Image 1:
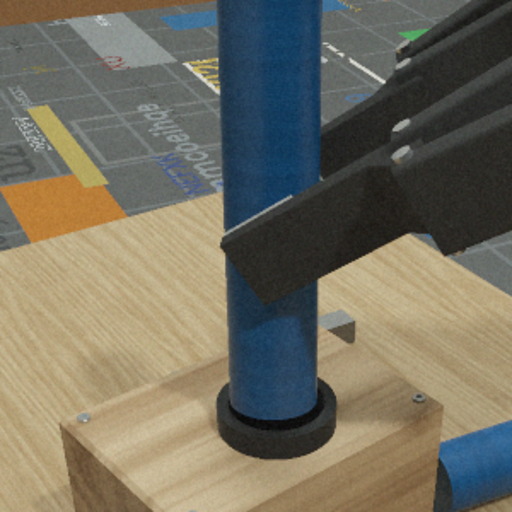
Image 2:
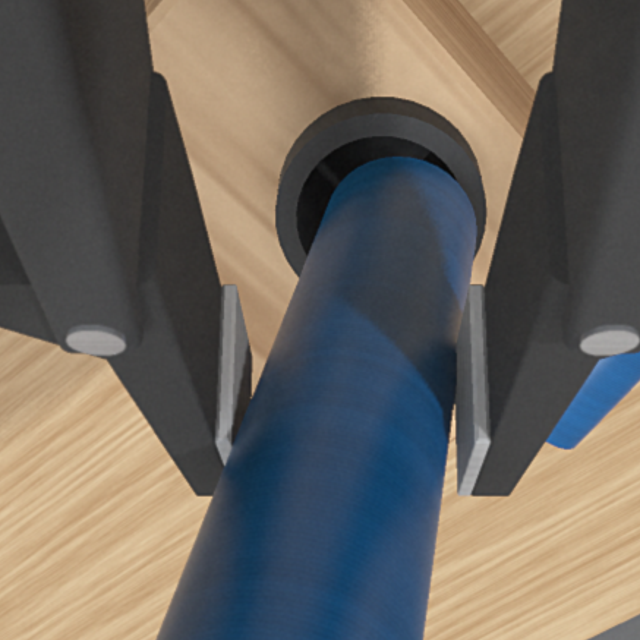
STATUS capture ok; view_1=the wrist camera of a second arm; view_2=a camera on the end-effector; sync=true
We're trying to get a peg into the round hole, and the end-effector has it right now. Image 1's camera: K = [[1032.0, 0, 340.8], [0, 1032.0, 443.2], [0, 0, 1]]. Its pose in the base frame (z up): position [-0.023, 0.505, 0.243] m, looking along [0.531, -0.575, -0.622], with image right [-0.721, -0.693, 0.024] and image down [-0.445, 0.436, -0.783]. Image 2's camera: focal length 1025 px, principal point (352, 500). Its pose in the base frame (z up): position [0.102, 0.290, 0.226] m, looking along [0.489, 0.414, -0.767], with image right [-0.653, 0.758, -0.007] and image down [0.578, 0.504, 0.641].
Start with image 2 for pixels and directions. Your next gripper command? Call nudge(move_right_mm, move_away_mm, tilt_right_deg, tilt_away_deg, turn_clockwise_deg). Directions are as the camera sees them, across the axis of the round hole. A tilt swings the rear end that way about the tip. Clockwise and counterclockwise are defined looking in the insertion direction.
nudge(-3.1, -0.7, 8, 0, 0)
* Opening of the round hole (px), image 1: (276, 401)
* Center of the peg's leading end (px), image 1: (273, 398)
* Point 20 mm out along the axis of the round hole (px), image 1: (275, 343)
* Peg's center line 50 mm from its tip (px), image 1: (271, 229)
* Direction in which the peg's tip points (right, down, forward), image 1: [-0.02, 0.86, 0.50]
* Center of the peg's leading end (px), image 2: (400, 231)
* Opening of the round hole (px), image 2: (380, 220)
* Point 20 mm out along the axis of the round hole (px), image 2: (382, 277)
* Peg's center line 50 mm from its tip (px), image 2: (354, 406)
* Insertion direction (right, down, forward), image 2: [0.01, -0.64, 0.77]
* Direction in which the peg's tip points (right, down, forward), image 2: [0.15, -0.64, 0.75]
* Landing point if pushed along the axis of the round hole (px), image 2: (399, 223)
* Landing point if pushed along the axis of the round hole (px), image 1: (273, 407)
